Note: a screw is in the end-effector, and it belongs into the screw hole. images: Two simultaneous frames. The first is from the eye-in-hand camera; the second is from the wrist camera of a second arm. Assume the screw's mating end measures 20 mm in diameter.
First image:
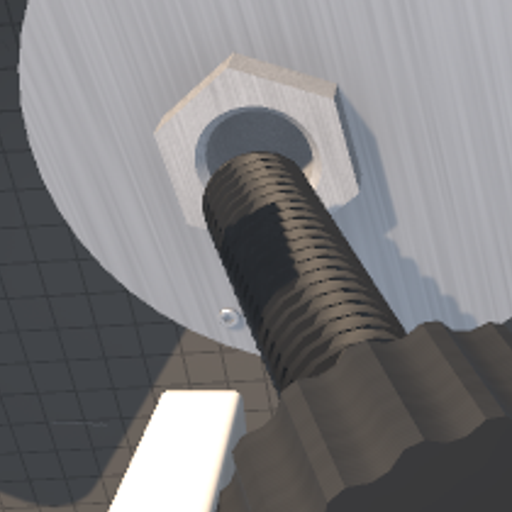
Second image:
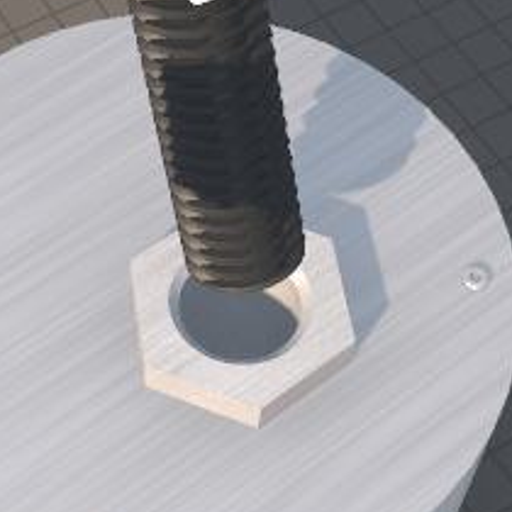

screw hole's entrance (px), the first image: (258, 163)
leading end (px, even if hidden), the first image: (254, 198)
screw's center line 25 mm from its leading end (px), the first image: (290, 265)
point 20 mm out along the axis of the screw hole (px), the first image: (241, 216)
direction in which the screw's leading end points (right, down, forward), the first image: [-0.37, -0.43, 0.82]
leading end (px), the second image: (245, 256)
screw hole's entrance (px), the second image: (240, 300)
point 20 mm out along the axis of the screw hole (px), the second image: (246, 236)
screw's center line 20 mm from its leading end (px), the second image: (226, 157)
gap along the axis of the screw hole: 12.0 mm
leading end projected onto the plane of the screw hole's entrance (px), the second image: (242, 293)
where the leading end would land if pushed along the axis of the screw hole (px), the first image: (264, 167)
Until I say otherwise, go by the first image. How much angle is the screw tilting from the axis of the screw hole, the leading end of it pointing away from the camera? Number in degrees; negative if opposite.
9
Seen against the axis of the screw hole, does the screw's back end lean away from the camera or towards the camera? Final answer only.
towards
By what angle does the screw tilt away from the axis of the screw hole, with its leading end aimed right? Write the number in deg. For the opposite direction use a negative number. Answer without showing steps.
-20
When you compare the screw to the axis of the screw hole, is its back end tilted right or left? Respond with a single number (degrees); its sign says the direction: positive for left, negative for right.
-20
